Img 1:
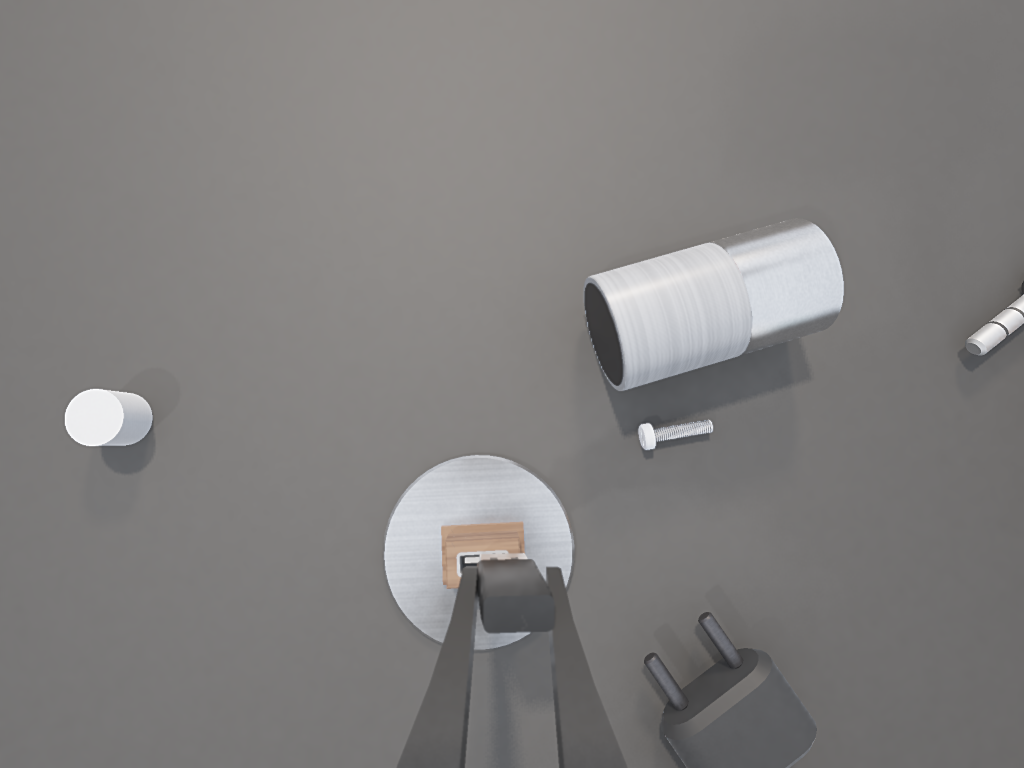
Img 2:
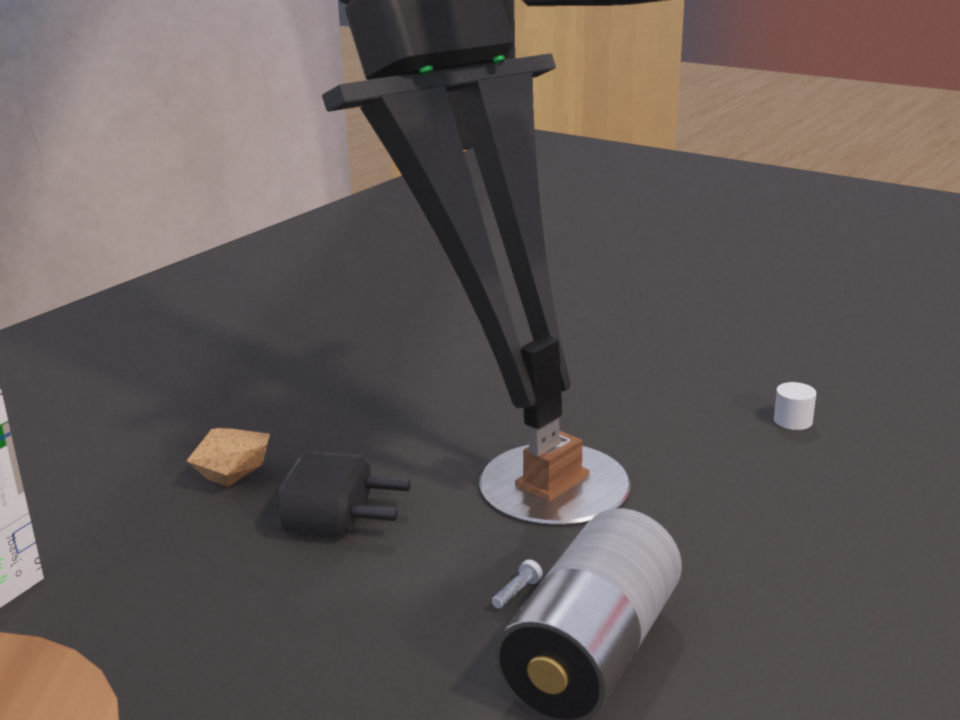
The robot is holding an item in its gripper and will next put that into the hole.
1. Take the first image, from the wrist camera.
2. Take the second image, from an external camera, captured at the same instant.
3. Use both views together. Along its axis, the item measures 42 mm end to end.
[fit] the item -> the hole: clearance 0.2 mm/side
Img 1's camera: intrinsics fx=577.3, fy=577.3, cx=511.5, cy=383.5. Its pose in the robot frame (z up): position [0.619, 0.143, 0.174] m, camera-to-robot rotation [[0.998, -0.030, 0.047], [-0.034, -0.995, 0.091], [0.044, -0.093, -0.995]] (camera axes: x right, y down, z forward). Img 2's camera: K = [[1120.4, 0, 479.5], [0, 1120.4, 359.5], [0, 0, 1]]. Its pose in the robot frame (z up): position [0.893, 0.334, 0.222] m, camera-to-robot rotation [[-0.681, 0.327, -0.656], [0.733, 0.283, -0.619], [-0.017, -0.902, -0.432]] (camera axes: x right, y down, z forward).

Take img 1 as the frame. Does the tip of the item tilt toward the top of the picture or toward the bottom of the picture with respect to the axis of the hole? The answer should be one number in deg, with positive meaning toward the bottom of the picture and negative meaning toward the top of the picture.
-1.2
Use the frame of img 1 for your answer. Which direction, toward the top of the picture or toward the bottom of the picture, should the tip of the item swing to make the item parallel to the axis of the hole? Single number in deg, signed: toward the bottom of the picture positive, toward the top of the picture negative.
1.2
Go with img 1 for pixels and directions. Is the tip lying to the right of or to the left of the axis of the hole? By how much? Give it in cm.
0.50 cm right
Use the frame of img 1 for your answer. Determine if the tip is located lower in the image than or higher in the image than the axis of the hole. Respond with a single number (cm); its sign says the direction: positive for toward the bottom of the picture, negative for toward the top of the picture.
-0.04
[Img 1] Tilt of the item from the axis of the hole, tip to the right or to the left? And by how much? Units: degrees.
2.7° left
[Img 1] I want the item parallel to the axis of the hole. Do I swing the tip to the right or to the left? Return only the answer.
right
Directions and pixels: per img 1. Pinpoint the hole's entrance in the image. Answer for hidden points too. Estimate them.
(483, 563)
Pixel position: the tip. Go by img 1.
(502, 562)
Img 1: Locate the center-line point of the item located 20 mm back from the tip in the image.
(509, 582)
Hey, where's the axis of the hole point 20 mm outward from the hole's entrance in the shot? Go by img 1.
(482, 582)
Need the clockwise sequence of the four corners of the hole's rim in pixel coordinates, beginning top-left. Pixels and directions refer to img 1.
(459, 555), (506, 552), (506, 571), (460, 574)
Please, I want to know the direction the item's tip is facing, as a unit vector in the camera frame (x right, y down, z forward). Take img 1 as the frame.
[-0.09, 0.07, 0.99]
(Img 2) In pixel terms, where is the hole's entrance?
(553, 444)
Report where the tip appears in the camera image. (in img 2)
(544, 448)
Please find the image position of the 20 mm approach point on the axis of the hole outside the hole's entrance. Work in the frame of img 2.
(553, 395)
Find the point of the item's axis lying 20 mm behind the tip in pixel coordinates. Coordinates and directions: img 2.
(542, 400)
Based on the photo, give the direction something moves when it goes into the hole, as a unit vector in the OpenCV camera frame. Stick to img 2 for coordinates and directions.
[0.02, 0.90, 0.43]
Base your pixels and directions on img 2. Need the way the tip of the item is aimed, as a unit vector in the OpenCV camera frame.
[0.07, 0.89, 0.45]
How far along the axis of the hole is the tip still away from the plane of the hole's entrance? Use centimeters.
0.05 cm
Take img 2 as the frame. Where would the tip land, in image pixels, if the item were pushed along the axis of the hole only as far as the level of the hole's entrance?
(544, 449)
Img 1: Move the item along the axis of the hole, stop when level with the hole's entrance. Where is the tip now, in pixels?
(502, 561)
